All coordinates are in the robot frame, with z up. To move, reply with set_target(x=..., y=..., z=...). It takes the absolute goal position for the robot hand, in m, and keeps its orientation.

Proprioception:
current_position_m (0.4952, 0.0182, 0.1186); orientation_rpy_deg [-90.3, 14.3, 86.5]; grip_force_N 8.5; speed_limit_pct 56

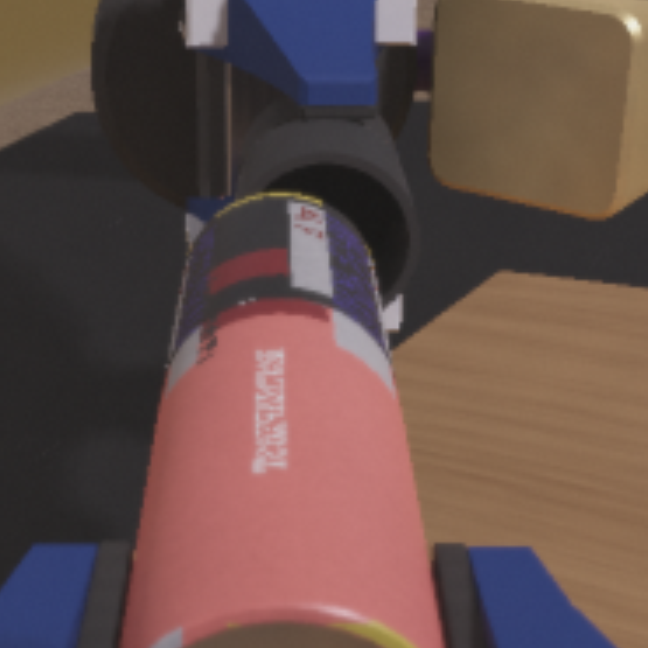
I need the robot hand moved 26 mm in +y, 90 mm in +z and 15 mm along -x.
set_target(x=0.4802, y=0.0442, z=0.2086)
